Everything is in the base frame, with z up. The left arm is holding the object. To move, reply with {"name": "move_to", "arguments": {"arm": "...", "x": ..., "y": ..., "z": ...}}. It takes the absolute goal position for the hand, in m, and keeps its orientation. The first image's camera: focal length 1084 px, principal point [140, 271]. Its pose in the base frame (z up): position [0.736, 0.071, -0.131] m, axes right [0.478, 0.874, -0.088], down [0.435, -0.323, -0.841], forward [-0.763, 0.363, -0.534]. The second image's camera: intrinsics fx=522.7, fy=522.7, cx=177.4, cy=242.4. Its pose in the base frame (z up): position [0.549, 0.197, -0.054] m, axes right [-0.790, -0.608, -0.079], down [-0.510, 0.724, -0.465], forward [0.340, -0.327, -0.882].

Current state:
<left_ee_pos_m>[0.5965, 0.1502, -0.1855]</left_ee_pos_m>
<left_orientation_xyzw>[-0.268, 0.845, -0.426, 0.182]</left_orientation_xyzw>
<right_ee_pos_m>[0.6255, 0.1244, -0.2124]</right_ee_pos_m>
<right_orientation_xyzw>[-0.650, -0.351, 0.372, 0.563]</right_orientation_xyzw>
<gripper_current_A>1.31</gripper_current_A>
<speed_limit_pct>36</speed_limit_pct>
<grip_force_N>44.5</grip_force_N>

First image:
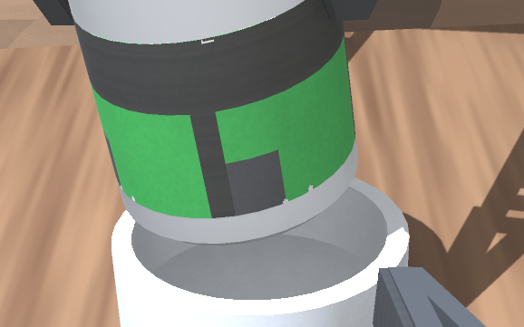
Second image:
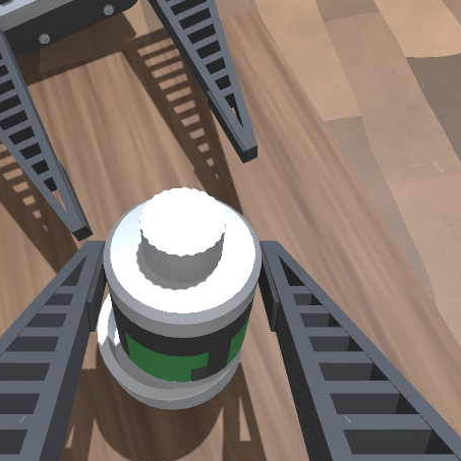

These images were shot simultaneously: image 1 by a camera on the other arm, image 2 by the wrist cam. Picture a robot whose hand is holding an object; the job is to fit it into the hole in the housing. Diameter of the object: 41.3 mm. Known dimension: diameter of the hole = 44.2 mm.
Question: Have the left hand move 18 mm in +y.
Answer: {"name": "move_to", "arguments": {"arm": "left", "x": 0.5965, "y": 0.1682, "z": -0.1855}}
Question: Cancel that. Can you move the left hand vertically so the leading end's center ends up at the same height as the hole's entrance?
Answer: {"name": "move_to", "arguments": {"arm": "left", "x": 0.5965, "y": 0.1502, "z": -0.1923}}
